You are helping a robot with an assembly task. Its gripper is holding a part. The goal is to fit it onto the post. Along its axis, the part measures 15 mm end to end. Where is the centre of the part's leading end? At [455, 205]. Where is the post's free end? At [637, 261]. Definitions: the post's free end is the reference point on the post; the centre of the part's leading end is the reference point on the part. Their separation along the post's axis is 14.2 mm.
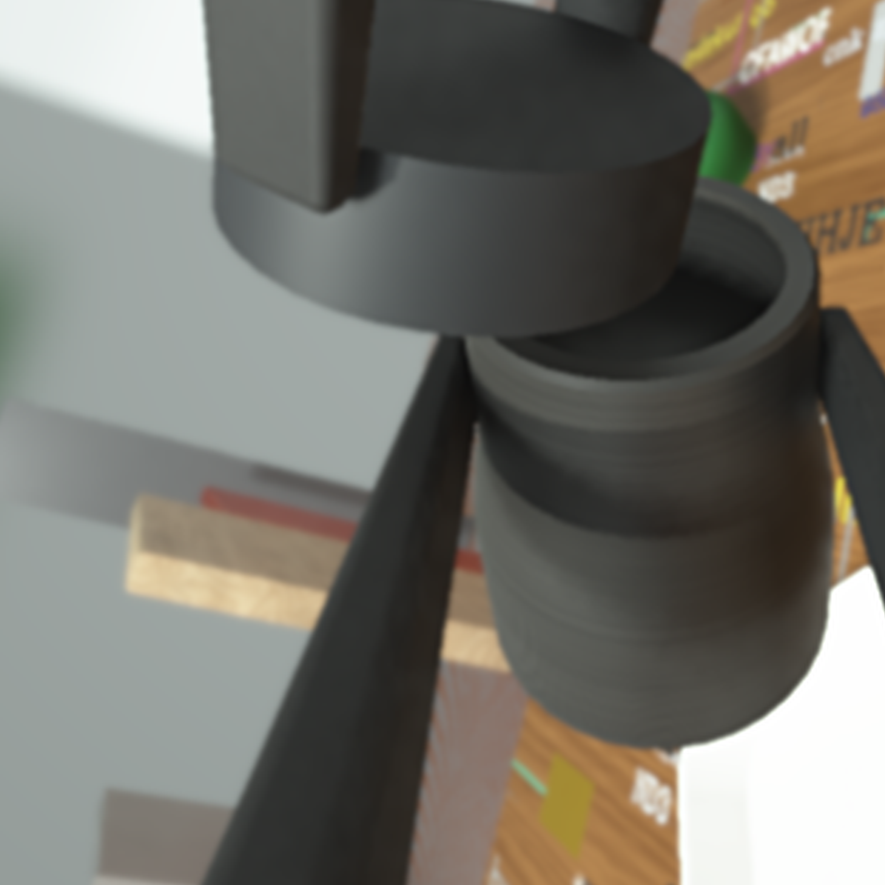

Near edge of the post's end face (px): [665, 378]
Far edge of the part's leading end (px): [456, 116]
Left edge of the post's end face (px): [464, 282]
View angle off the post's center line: 54°
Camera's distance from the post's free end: 11.9 cm
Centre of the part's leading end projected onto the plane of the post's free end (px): [474, 318]
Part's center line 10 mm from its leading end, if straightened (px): [440, 117]
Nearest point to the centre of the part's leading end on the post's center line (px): [630, 151]

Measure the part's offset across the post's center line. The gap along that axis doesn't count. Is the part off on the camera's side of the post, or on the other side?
the camera's side

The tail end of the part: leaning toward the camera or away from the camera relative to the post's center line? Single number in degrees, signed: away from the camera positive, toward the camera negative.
5

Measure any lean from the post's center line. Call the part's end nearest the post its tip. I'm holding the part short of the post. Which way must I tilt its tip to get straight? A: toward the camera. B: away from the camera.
B

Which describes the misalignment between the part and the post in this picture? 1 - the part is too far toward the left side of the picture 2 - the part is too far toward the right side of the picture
1
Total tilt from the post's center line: 16°
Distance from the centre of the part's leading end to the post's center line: 19 mm
